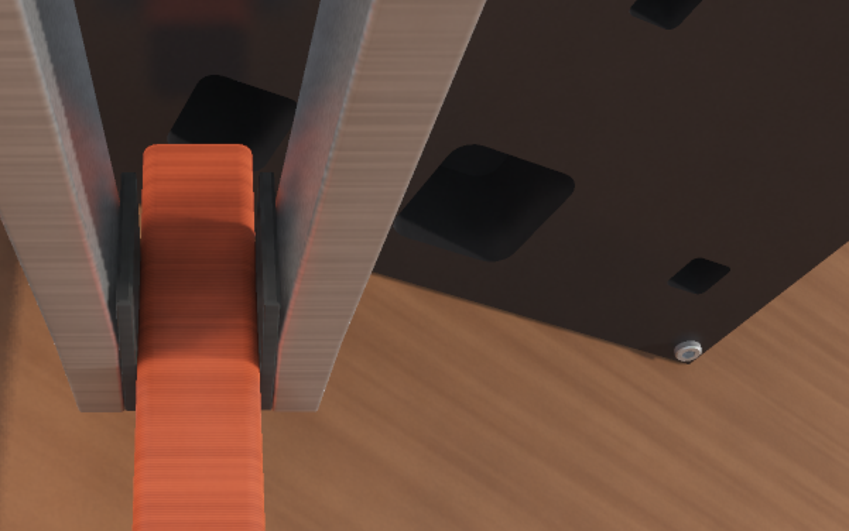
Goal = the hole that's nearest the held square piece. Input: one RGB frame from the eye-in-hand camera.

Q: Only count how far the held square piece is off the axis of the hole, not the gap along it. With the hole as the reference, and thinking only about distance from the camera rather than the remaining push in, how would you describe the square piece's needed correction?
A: Further from the camera
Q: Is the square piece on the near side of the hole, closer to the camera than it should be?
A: Yes
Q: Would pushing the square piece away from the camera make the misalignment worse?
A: No
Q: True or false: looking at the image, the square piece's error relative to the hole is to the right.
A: False
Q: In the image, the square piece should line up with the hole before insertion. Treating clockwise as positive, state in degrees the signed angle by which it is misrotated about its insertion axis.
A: -23.7°
